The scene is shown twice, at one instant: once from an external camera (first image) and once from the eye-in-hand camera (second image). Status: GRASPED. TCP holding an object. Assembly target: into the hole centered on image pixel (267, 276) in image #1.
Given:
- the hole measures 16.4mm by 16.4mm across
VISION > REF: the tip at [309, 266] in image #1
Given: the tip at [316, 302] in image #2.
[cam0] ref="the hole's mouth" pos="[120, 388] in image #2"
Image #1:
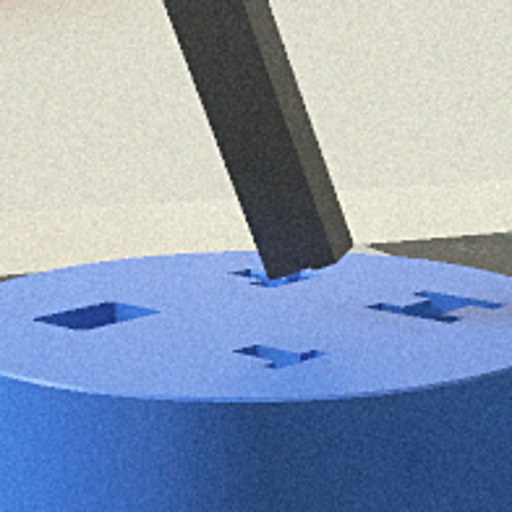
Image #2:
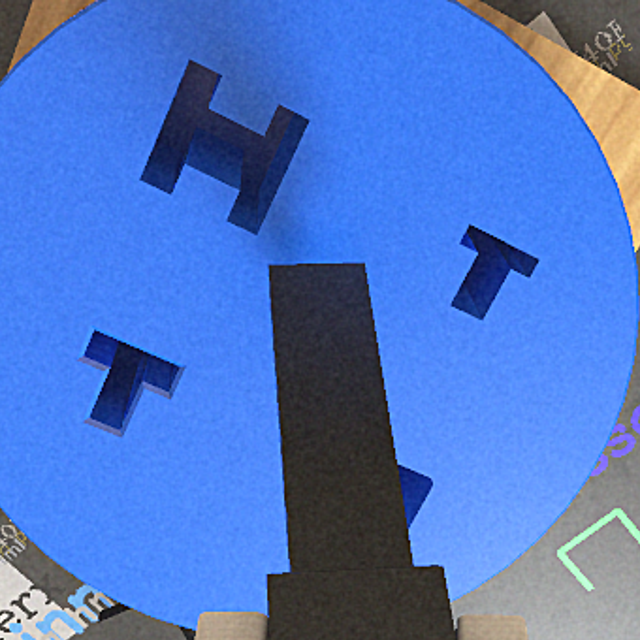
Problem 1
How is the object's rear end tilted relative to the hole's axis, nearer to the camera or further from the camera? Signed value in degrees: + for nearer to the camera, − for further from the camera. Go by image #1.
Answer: -3
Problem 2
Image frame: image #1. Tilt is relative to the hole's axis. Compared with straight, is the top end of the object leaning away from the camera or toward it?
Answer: Away
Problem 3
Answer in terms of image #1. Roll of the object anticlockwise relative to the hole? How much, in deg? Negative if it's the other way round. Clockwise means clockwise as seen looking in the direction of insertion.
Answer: 26
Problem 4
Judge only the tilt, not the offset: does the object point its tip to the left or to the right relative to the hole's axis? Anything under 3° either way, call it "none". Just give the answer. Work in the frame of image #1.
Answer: right
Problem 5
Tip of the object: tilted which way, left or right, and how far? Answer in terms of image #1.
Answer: 20° to the right
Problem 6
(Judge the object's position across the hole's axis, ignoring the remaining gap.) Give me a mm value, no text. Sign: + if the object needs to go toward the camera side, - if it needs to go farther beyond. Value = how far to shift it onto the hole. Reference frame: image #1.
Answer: -39.5
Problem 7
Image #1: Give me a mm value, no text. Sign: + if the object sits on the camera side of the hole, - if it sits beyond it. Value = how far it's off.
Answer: 39.5
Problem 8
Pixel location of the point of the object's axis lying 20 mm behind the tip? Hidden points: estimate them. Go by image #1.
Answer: [272, 167]
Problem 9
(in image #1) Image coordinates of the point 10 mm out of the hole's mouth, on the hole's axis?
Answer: [266, 231]
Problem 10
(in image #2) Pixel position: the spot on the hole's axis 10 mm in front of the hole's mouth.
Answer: [114, 409]
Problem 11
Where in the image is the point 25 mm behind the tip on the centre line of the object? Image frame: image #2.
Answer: [327, 400]
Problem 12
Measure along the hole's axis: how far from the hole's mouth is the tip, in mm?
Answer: 9.9 mm
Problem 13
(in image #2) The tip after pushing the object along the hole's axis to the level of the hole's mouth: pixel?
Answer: [314, 285]
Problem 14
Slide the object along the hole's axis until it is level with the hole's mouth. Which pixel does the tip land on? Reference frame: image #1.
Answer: [309, 315]
